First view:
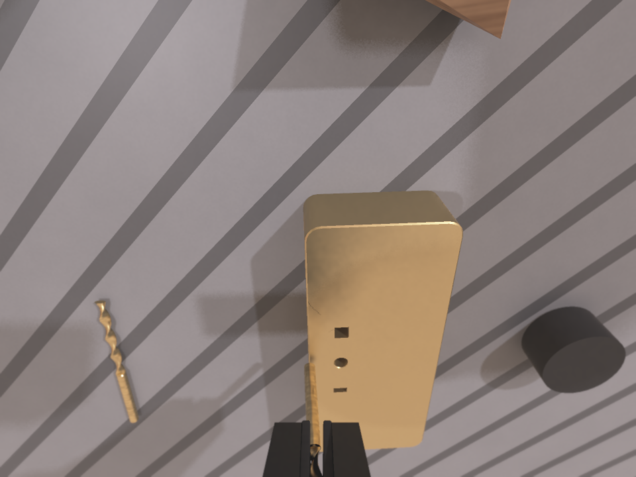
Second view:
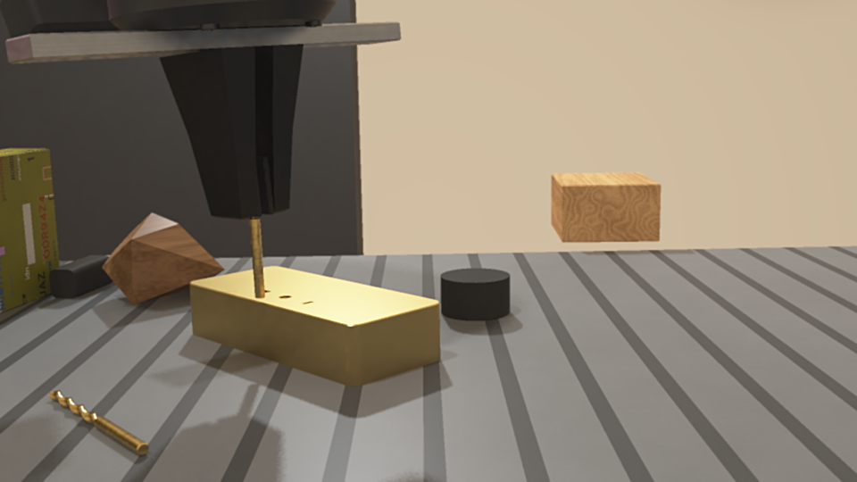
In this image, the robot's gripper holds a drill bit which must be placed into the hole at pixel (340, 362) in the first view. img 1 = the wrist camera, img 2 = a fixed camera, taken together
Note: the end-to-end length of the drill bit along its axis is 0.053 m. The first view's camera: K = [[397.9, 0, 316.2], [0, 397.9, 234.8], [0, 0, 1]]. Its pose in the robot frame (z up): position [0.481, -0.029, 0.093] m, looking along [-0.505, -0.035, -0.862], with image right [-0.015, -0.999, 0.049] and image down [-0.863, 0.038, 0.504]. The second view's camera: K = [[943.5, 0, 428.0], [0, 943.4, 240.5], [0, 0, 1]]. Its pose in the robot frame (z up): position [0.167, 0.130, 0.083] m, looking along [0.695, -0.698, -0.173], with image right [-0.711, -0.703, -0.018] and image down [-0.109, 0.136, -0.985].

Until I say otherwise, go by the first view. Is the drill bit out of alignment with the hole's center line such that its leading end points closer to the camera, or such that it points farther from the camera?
farther
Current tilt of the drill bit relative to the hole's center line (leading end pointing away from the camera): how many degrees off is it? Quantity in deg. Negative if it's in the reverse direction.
+3
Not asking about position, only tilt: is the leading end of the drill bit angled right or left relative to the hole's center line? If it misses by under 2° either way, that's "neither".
neither
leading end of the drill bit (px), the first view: (309, 366)
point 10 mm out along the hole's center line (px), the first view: (345, 393)
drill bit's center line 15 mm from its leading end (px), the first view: (312, 413)
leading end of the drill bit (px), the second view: (260, 297)
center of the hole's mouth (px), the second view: (285, 297)
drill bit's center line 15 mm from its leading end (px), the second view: (256, 248)
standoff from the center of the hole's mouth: 1 mm
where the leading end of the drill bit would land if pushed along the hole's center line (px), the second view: (260, 301)
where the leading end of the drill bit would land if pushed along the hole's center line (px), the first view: (309, 362)
